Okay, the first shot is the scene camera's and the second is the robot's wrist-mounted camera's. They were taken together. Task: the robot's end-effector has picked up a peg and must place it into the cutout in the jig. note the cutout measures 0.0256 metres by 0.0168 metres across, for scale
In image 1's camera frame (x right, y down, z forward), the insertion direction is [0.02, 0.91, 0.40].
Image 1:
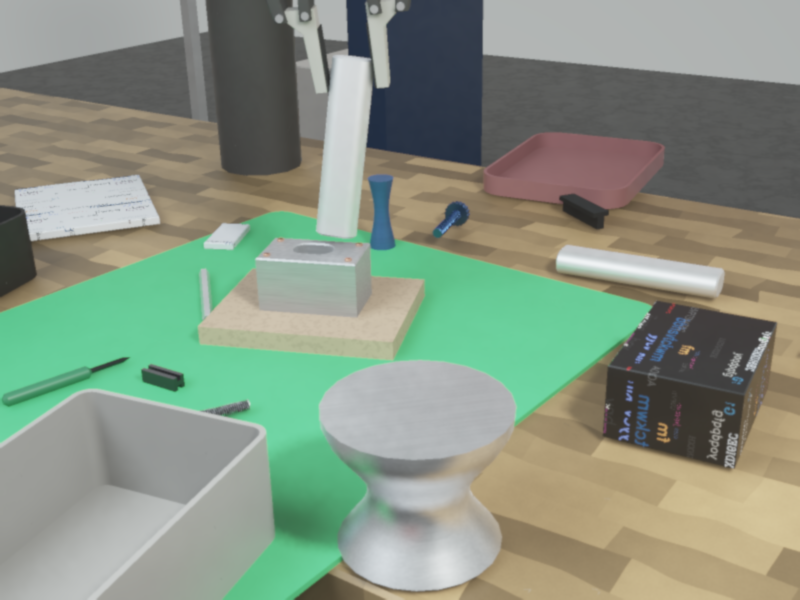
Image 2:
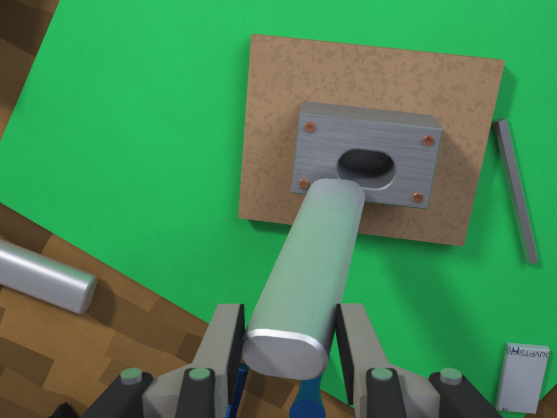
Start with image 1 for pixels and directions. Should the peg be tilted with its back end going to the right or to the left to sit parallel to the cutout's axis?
Left
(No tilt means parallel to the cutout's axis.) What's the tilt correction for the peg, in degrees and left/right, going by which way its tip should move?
8° right
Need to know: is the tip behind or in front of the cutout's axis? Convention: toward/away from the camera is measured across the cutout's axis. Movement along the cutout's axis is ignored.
Behind
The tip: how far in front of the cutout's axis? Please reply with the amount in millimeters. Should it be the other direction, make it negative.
-7.6
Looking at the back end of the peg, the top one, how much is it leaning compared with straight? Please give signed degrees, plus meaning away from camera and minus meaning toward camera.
+6°
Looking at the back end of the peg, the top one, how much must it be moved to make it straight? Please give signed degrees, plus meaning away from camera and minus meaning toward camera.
-6°
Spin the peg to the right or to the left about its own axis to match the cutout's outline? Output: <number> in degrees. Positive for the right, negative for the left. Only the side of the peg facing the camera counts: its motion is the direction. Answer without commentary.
-6
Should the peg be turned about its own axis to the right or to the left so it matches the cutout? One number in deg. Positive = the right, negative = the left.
-6
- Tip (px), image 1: [336, 234]
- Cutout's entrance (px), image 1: [313, 248]
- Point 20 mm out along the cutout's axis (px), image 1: [311, 217]
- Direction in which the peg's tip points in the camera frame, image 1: [-0.12, 0.95, 0.30]
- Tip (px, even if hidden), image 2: [336, 195]
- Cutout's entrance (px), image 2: [366, 169]
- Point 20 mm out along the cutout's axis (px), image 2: [367, 182]
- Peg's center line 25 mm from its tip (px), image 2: [327, 221]
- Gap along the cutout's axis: 5.5 mm
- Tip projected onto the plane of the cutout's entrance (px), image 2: [336, 191]
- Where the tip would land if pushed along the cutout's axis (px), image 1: [336, 242]
